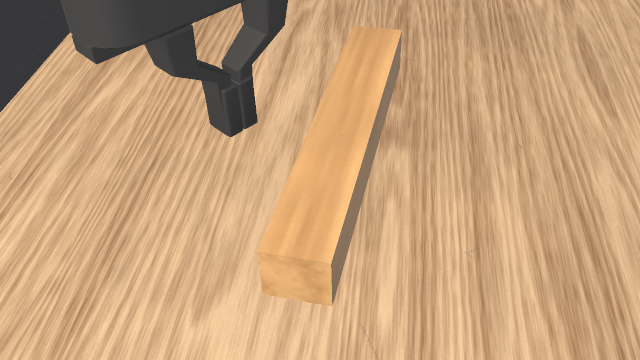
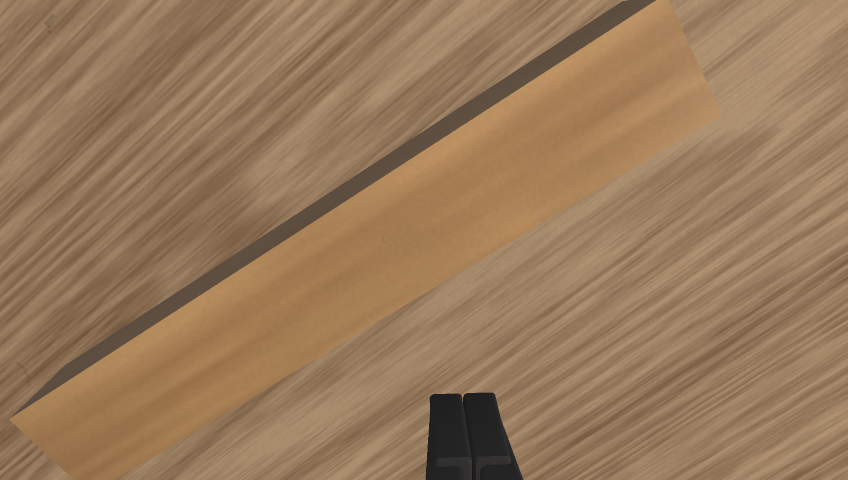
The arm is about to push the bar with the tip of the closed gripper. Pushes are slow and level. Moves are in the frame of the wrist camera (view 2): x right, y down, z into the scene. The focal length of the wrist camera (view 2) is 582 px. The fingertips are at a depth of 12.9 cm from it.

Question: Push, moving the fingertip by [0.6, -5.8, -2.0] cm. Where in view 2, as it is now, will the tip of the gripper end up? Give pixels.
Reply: [502, 137]

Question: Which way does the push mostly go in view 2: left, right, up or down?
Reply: up

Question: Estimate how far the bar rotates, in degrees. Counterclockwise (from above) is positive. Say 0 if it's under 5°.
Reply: 17

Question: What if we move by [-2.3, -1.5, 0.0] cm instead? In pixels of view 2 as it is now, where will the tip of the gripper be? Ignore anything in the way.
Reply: [360, 350]
